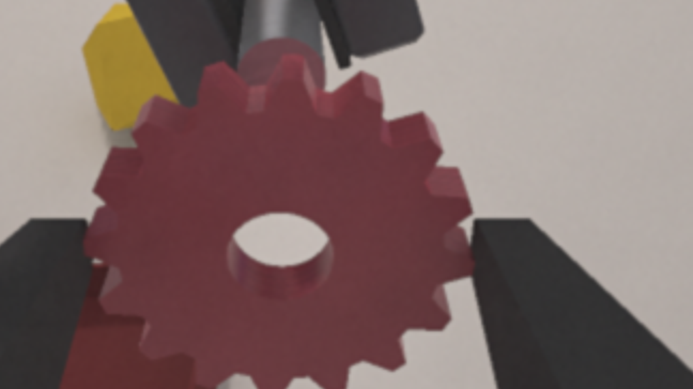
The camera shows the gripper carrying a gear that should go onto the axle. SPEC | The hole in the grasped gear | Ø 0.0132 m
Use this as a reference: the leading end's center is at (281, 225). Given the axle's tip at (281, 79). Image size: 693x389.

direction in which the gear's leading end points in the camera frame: [0.00, -0.47, 0.88]
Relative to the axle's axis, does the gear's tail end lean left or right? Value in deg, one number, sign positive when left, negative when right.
1
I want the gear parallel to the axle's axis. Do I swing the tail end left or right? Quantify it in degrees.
1° right
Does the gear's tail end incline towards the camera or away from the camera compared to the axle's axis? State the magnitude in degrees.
3° towards
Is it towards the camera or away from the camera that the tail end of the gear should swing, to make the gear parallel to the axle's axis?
away
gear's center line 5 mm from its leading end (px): (280, 247)
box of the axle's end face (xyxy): [236, 37, 326, 118]
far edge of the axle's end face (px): (281, 118)
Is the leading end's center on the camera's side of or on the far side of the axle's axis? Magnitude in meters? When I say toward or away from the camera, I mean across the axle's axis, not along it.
0.0150 m to the far side
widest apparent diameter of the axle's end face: 90 px
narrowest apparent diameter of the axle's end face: 81 px
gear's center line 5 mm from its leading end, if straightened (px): (281, 249)
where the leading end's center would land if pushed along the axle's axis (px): (281, 171)
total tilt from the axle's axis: 3°
